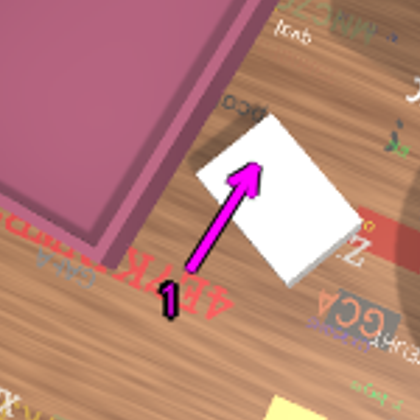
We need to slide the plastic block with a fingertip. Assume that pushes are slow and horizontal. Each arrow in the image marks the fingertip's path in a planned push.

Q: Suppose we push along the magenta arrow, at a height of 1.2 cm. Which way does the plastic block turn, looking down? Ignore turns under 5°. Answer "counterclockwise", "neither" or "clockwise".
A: clockwise
